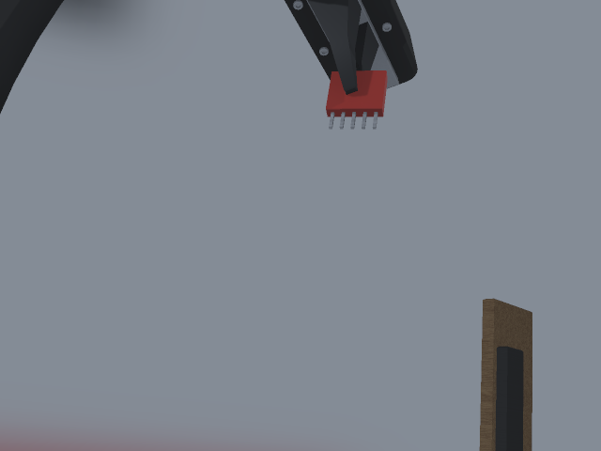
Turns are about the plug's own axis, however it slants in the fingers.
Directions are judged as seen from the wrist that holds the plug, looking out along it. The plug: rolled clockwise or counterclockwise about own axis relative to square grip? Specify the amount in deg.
counterclockwise, 14 degrees
